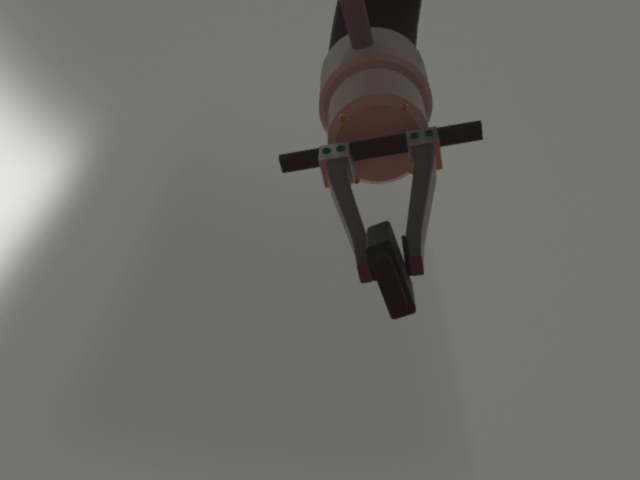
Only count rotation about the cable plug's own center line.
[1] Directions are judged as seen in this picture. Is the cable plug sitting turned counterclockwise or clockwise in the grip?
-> Counterclockwise
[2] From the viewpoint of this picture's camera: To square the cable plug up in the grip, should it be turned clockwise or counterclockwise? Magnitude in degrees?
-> 11° clockwise
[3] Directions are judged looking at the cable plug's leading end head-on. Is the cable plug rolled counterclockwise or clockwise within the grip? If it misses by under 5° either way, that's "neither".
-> Counterclockwise
